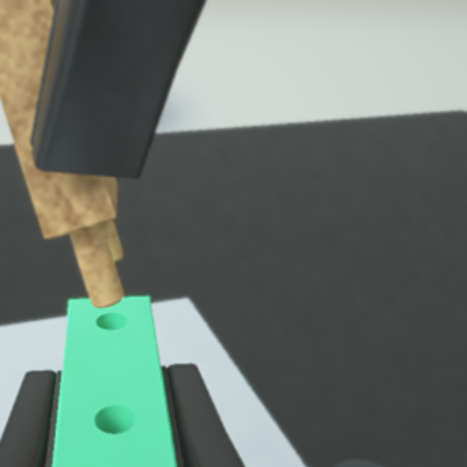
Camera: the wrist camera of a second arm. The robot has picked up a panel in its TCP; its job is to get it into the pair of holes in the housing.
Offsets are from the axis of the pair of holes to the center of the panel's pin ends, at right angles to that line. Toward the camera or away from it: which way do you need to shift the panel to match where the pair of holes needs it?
Toward

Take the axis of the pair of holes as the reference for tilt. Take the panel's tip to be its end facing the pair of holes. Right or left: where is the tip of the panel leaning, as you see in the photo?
right

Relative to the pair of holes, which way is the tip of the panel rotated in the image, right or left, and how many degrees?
Right, 15 degrees

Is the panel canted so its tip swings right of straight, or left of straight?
Right

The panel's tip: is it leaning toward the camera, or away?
toward

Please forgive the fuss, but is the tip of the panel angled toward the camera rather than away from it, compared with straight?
Yes

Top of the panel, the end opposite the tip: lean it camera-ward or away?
Camera-ward
